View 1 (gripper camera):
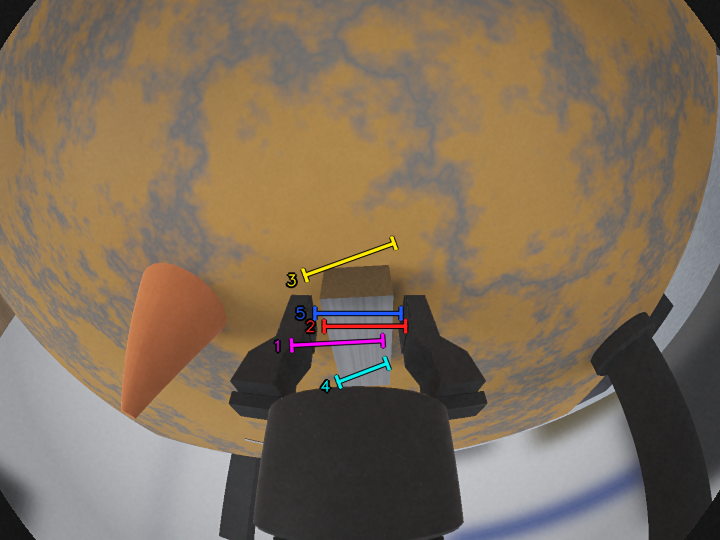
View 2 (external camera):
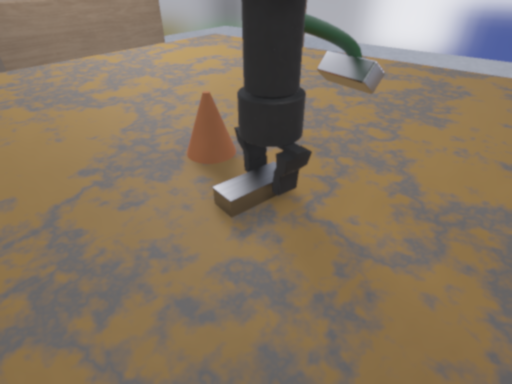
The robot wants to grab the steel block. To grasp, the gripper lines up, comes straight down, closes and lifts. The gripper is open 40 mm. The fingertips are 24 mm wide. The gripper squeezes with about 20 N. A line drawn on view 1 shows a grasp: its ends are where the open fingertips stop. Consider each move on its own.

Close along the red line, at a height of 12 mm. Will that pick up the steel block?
Yes.

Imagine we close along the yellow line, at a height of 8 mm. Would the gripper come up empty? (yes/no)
yes

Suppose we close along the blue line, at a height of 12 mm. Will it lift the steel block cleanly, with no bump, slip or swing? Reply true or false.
true
